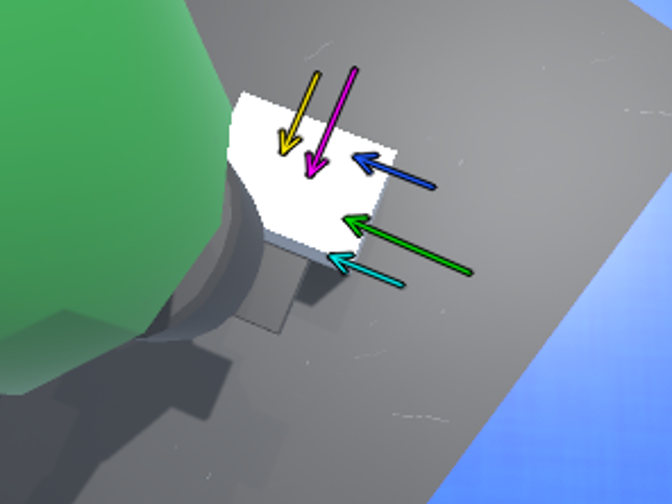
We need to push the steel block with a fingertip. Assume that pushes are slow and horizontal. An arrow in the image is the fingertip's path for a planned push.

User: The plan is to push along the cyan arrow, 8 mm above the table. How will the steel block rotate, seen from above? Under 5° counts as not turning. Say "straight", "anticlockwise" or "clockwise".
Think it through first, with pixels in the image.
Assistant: The push goes from (401, 285) to (331, 256).
In the image, it goes mostly left.
The center of mass is at (299, 189). Projected to the push's height, it's at (302, 197).
The push's line passes below the center of mass.
Pushing left, below the center of mass, turns it clockwise.
Answer: clockwise
